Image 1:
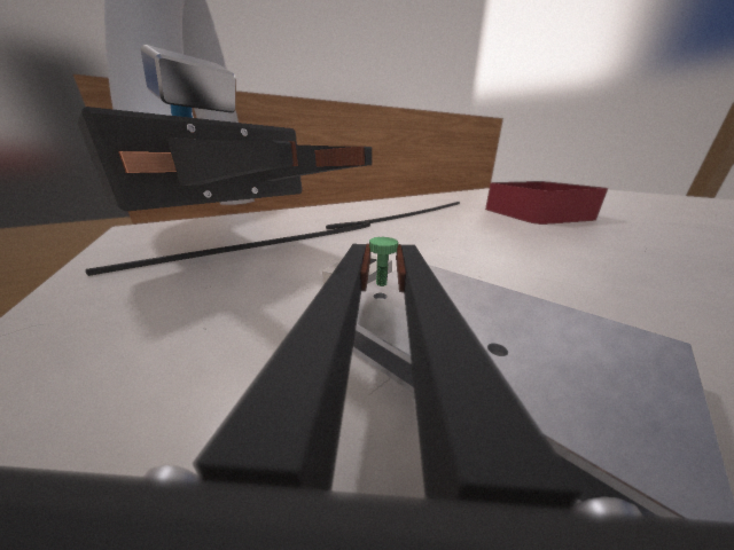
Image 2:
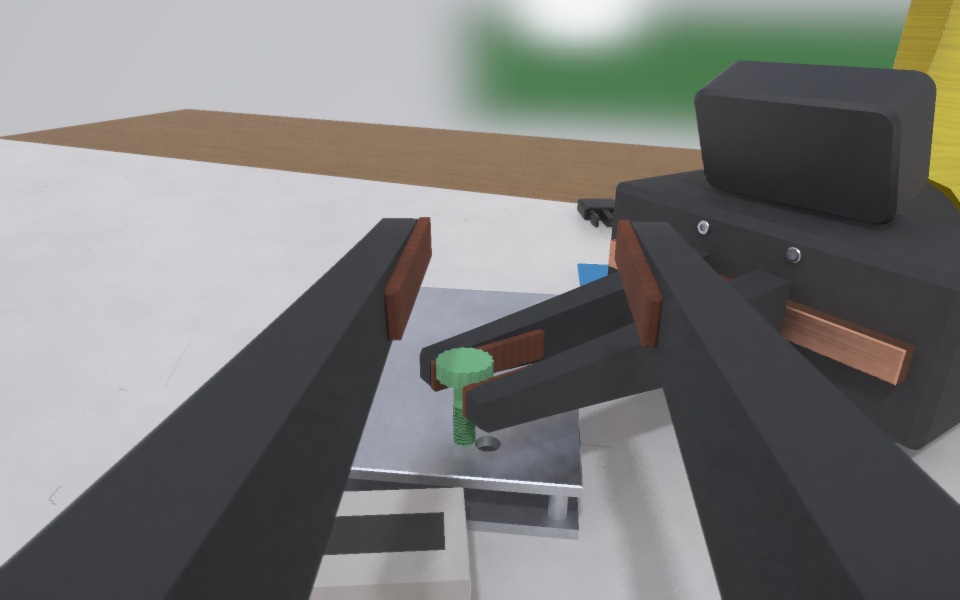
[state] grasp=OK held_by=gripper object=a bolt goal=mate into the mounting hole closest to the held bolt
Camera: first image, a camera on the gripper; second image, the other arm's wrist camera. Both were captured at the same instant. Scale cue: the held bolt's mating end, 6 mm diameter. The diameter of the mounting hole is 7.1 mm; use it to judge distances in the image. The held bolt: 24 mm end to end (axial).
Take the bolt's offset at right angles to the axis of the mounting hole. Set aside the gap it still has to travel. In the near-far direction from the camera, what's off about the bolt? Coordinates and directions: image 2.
It's too near the camera.
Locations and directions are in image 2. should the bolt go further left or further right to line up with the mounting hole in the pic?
further right
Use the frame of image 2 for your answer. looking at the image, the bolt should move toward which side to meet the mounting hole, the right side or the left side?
the right side
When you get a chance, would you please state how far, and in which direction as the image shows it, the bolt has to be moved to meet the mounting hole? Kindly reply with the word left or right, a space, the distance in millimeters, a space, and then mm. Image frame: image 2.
right 6.3 mm
